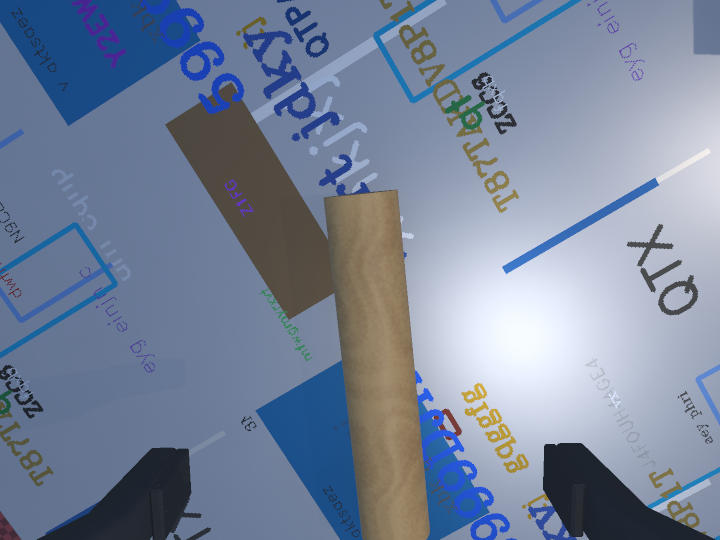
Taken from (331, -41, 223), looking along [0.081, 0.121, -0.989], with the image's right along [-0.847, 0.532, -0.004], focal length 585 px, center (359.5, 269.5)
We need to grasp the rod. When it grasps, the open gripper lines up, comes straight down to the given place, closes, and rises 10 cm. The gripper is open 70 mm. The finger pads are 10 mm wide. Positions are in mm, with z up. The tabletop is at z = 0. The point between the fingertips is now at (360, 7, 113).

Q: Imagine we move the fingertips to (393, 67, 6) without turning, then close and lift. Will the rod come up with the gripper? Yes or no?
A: Yes

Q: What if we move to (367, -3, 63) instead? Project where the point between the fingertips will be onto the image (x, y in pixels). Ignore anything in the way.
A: (324, 368)
